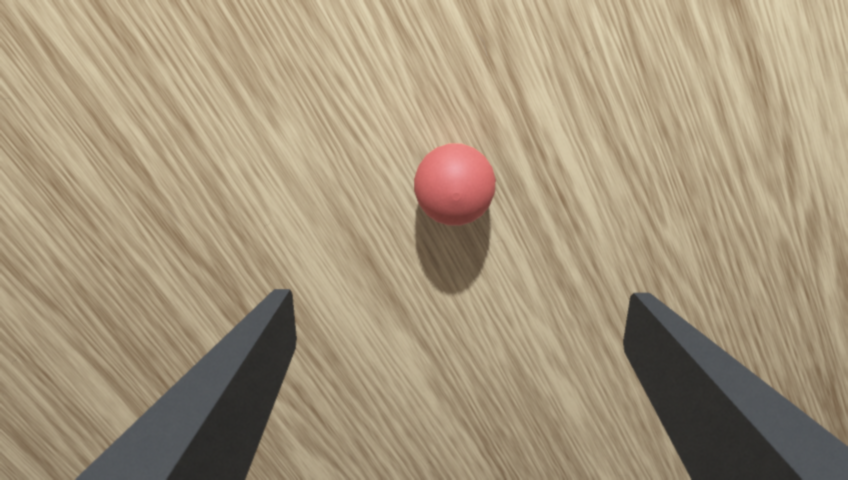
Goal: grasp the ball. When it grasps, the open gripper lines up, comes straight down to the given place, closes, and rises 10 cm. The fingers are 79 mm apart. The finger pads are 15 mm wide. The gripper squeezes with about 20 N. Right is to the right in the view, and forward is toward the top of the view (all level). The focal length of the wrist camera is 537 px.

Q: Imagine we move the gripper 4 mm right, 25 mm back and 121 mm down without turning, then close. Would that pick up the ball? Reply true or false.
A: false

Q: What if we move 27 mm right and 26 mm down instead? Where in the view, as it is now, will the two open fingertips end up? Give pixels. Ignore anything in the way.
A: (410, 271) and (691, 274)

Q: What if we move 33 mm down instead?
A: (321, 262) and (588, 264)

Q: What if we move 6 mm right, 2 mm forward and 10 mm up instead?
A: (311, 329) and (672, 333)

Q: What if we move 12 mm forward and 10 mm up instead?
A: (278, 288) and (650, 292)

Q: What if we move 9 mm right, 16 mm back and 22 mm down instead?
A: (349, 327) and (624, 330)

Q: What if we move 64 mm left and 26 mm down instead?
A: (93, 268) and (369, 270)

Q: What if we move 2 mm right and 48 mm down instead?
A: (336, 243) and (583, 245)

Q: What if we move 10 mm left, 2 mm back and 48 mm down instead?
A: (299, 247) and (543, 249)
